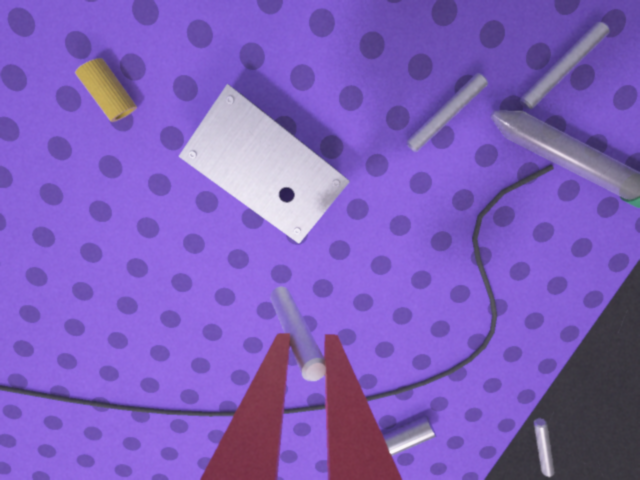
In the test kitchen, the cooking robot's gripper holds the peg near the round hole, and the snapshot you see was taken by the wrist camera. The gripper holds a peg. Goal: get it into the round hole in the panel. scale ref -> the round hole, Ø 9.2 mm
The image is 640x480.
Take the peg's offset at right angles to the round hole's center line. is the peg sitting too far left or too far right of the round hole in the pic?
too far right
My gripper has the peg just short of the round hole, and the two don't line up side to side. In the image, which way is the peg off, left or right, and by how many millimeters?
Right, 7.2 mm
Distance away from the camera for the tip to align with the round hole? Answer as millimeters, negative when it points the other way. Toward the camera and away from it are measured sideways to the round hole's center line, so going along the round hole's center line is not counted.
-30.8
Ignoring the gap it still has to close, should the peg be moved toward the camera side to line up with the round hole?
Yes
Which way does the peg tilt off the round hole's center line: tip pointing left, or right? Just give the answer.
left
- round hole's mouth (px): [286, 194]
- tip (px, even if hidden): [279, 294]
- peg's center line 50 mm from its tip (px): [312, 363]
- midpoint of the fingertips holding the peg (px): [307, 339]
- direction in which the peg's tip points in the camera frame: [-0.32, -0.32, 0.89]
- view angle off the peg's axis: 31°
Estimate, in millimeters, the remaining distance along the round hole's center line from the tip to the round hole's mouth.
Unclear when looking along the axis: about 38 to 61 mm. A side view would settle it.
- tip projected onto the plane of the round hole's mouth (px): [288, 247]
